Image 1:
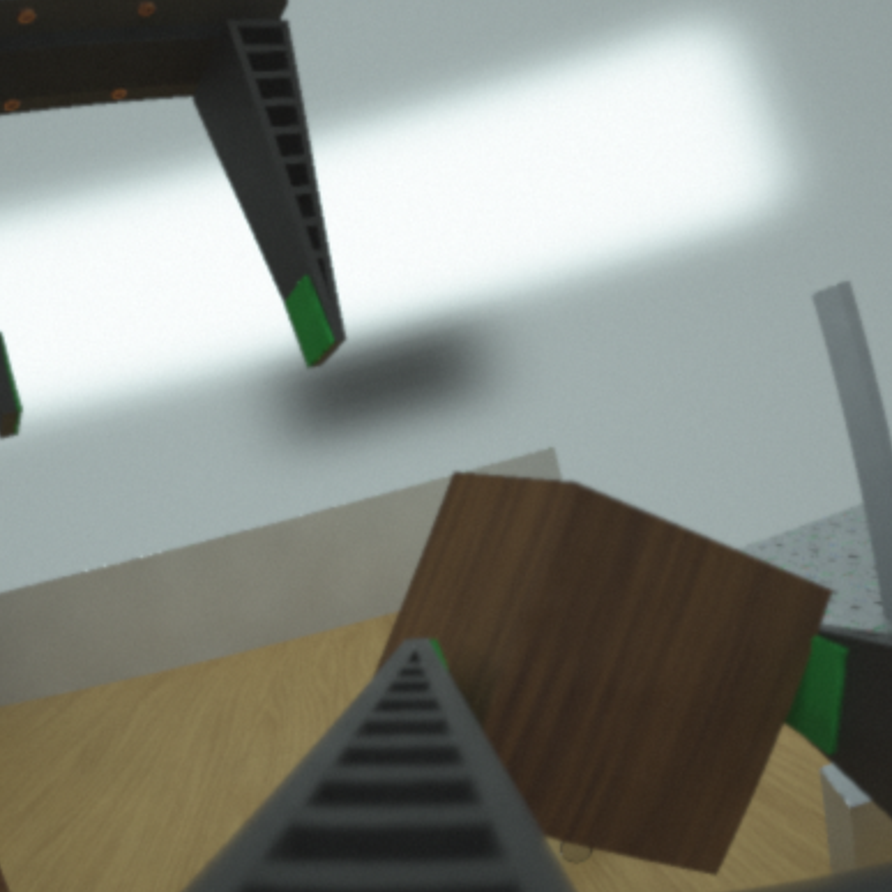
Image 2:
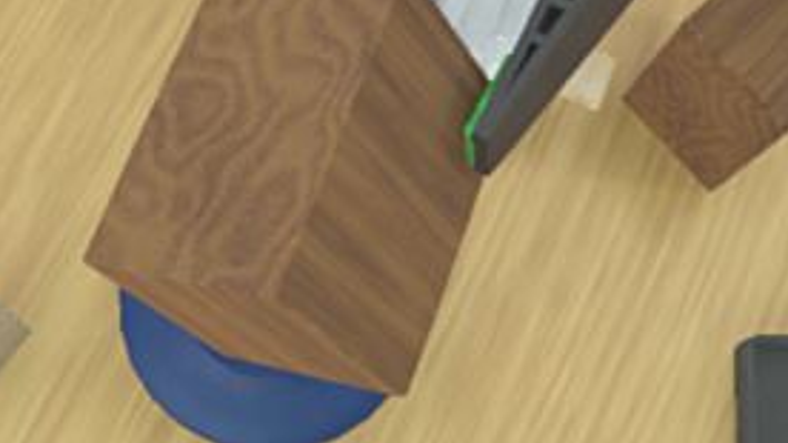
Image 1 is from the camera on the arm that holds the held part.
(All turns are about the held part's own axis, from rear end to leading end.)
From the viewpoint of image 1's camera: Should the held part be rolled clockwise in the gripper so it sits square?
no
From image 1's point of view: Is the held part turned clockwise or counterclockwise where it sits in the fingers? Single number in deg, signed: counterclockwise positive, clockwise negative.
-22
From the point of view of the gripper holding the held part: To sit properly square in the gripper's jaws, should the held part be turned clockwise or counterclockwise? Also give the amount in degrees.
counterclockwise, 22 deg
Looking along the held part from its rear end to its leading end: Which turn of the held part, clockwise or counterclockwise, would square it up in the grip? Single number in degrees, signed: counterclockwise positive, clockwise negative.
22
